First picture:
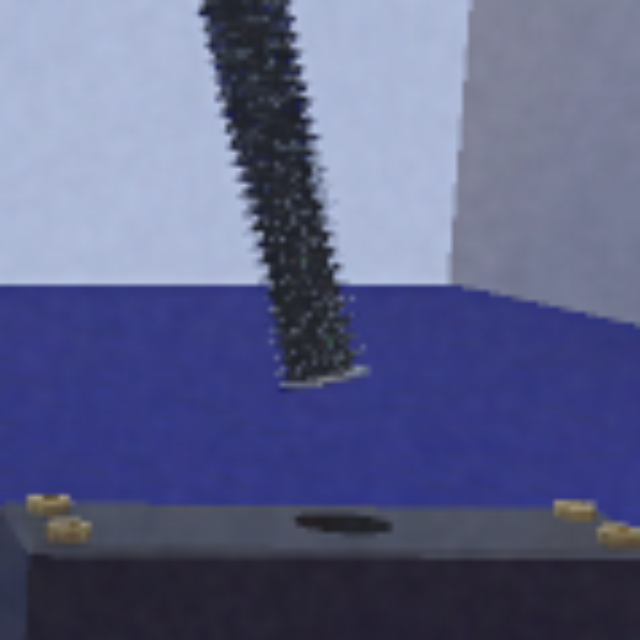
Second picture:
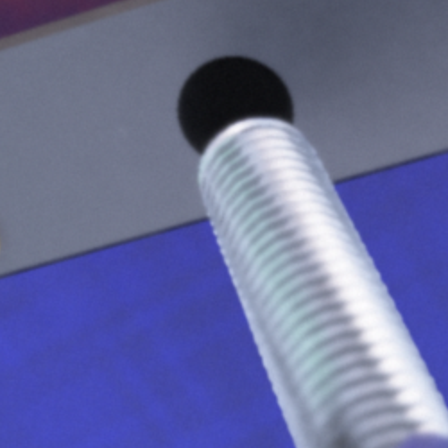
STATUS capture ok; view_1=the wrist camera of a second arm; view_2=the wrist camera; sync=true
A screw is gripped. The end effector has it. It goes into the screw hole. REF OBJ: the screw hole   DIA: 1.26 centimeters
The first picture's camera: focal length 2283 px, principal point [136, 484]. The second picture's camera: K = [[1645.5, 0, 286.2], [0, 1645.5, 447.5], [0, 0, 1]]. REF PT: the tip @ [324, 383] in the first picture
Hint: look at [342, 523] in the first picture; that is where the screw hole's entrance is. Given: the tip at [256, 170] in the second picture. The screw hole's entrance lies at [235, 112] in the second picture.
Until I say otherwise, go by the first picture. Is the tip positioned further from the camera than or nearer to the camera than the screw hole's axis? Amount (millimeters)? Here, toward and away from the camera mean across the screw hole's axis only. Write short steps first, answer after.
The first picture: tip at [324, 383], screw hole at [342, 523]
The second picture: tip at [256, 170], screw hole at [235, 112]
Let g be the gap along the axis, d the offset away from the first picture's camera, and s the offset to the right in the first picture
s ≈ -3.5 mm
In the first picture it looks 17.1 mm out along the axis: 0.98 g + 0.2 d = 17.1
In the second picture it looks 4.9 mm out along the axis: 0.36 g + 0.9 d + 0.24 s = 4.9
Solving: g = 17.6 mm, d = -0.7 mm
=> 0.7 mm nearer
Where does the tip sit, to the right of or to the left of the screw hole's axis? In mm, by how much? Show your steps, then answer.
Tip at [324, 383], screw hole at [342, 523]
Gap along the axis ≈ 17.6 mm
Pushed straight in, it lands at [314, 522]
Its miss has a component of 28.2 px to the left
Scale that way ≈ 7.98 px/mm
Offset = 28.2 / 7.98 = 3.5 mm
=> 3.5 mm left
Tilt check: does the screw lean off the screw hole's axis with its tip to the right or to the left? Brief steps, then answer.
Tip at [324, 383]
30 mm back along its center line: [274, 146]
If it were straight, that would be at [340, 140]
The difference has a component of 66.7 px to the left
At about 8.17 px/mm, that's 66.7 / 8.17 = 8.2 mm
Its back end leans asin(8.2 / 30) = 16° that way, so its tip points to the right
=> right
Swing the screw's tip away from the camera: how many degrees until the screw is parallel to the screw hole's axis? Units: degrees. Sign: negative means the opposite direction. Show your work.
If it were straight, the screw would be seen about 82° from end-on
It's seen about 88° from end-on
Its back end leans 88 - 82 = 6° further from the camera, so its tip points nearer to the camera
=> 6
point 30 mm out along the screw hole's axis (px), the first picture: [359, 285]
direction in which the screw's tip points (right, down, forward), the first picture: [0.21, 0.98, 0.06]
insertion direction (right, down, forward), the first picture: [-0.05, 0.98, 0.19]
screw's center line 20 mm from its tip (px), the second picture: [302, 275]
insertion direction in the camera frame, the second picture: [0.06, -0.53, 0.85]
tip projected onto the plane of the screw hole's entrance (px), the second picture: [268, 107]
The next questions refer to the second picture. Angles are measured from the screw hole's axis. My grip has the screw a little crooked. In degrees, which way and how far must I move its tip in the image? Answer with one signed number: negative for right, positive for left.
-17°
